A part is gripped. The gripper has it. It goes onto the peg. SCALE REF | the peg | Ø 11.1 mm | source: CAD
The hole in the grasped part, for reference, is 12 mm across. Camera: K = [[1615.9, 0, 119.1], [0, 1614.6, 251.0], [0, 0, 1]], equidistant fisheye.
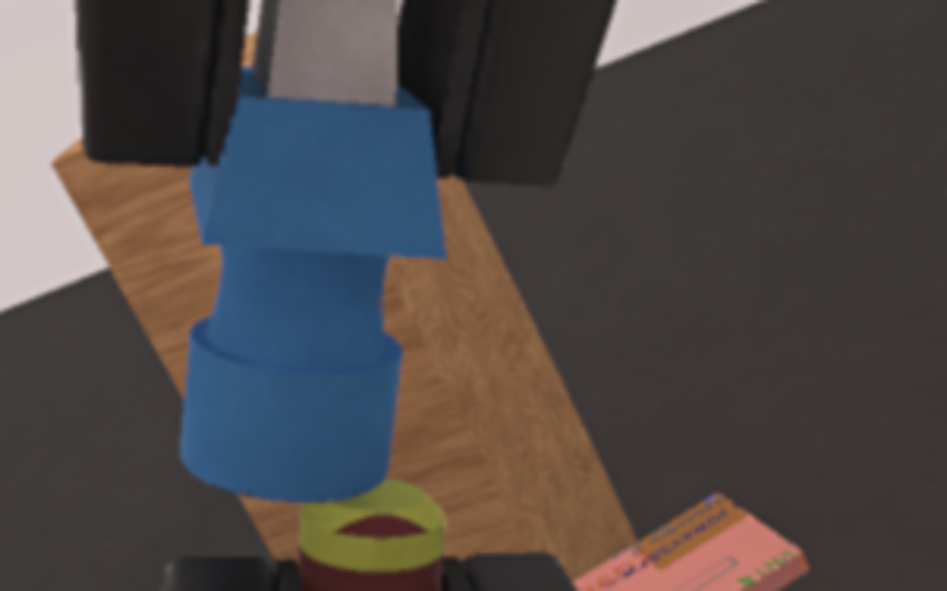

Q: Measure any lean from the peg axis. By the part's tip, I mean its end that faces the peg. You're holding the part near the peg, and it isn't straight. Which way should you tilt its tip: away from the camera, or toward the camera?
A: toward
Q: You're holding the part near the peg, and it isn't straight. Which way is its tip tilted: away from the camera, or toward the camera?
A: away
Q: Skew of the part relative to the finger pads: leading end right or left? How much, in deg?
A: 0°
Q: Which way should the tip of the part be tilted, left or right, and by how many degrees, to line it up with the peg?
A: Right, 4 degrees
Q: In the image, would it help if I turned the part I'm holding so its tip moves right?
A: Yes
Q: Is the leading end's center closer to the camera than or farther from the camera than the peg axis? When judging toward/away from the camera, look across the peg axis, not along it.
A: Farther
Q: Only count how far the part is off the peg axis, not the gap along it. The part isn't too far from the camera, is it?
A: Yes, it is.
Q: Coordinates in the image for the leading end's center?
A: (284, 463)
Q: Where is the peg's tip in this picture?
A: (374, 494)
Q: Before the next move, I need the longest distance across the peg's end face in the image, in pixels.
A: 104 px
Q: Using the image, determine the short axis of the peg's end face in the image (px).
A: 33 px
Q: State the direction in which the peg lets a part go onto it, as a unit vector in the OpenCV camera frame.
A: [-0.01, 0.98, 0.18]
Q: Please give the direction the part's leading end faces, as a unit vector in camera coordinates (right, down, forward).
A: [-0.06, 0.97, 0.24]
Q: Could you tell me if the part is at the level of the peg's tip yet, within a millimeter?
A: Yes
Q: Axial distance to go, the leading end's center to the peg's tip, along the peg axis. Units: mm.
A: 0.8 mm
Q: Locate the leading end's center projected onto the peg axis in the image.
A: (374, 483)
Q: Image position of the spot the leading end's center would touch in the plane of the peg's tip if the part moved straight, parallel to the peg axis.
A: (283, 473)
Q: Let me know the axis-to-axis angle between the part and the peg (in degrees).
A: 5°
